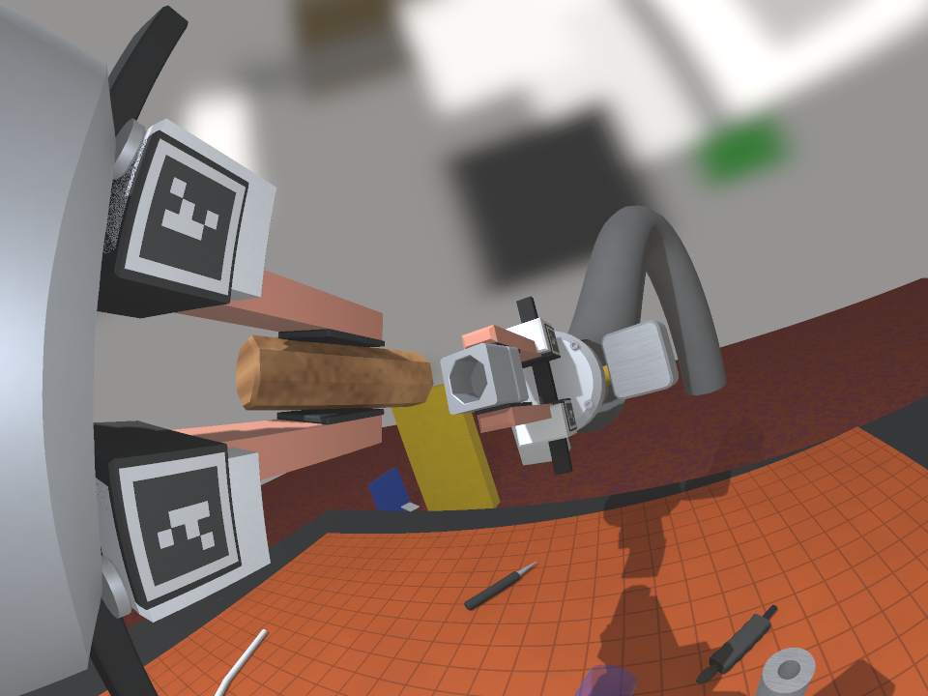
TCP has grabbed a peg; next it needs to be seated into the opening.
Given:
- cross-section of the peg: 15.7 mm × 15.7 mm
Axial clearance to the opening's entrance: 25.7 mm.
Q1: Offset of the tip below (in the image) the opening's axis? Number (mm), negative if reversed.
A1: 0.0
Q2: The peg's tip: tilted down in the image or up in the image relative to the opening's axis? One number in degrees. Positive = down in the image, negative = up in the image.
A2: +1
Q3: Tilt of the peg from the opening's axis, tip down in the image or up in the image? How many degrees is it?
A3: 1° down
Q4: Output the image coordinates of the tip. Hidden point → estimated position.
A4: x=416, y=379
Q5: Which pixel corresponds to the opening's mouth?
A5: x=467, y=379
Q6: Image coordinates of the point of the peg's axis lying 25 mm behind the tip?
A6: x=348, y=377
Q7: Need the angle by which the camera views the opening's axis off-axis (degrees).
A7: 38
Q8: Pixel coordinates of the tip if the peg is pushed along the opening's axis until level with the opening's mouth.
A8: x=467, y=379
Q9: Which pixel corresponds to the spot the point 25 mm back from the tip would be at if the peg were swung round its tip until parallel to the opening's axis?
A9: x=348, y=378
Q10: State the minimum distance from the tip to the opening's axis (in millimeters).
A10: 0.1
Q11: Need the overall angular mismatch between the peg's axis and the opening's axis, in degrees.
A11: 1
